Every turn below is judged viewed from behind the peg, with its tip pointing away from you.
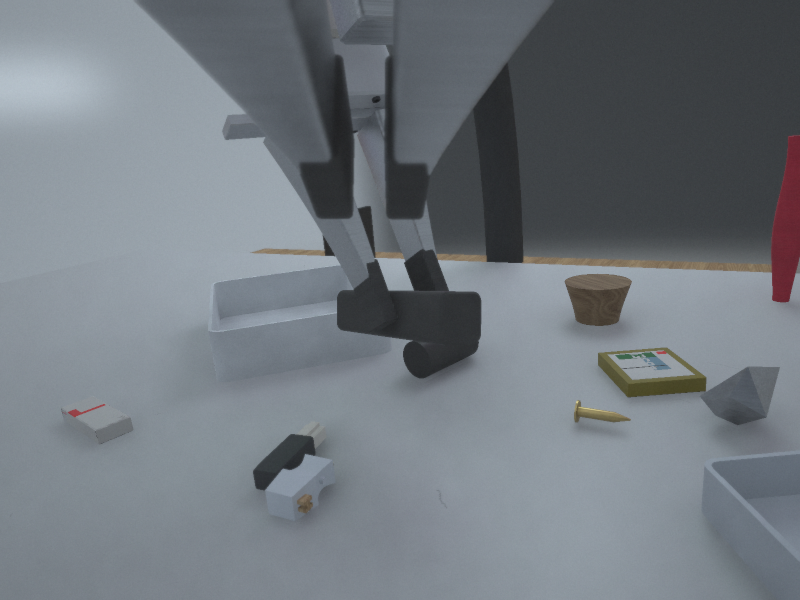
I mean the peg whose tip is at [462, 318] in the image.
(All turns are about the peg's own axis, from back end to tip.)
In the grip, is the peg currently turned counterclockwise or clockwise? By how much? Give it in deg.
12.1 degrees counterclockwise
